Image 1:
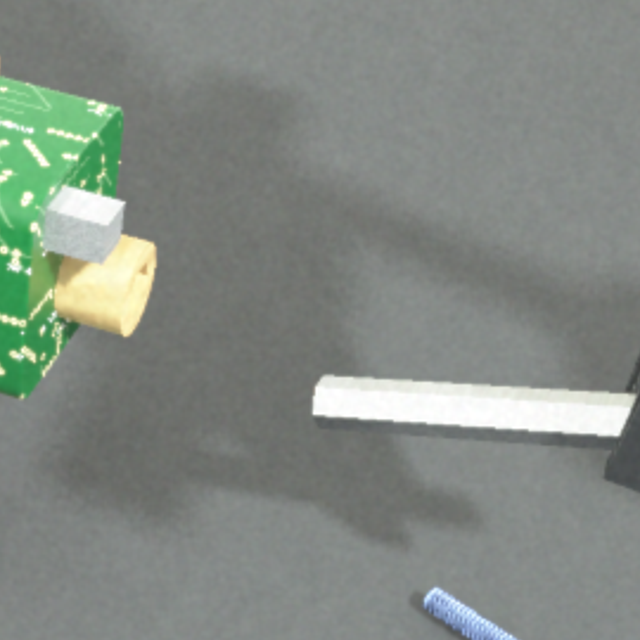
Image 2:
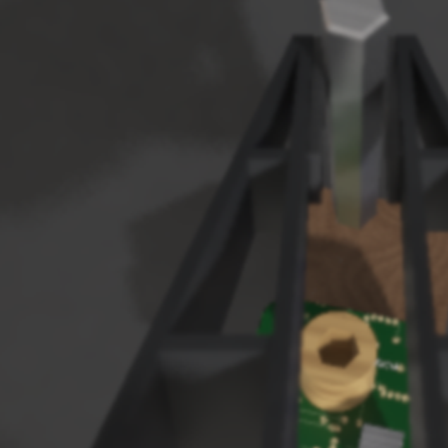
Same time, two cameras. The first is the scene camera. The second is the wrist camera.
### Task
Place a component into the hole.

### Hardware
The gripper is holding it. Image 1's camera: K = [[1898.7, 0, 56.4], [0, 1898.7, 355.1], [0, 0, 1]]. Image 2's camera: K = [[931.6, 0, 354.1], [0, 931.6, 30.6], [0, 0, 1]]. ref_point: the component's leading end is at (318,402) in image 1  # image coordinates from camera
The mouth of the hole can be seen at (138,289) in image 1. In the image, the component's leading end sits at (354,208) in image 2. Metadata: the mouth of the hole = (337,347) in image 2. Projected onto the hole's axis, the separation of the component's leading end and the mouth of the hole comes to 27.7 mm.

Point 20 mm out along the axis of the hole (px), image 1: (275,328)
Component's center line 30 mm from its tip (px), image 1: (536,416)
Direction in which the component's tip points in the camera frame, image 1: [-0.90, -0.05, 0.44]
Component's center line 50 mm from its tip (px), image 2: (354,64)
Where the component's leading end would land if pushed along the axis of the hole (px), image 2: (349,298)
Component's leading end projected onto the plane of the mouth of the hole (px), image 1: (131,346)
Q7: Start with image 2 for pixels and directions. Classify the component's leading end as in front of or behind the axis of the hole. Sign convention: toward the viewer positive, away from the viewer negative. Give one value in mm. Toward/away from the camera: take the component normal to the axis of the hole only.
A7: -9.6
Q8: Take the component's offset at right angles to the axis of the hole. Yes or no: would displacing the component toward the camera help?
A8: Yes
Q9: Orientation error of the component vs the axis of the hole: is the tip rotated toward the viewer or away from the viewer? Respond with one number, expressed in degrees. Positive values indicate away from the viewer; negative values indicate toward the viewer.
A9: 16
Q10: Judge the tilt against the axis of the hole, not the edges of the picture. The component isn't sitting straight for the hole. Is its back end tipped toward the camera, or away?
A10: Toward
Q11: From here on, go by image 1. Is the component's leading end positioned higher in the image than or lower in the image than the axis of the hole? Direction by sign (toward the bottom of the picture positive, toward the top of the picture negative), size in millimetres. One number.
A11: 8.0
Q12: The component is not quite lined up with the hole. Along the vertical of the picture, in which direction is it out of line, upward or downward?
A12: Downward
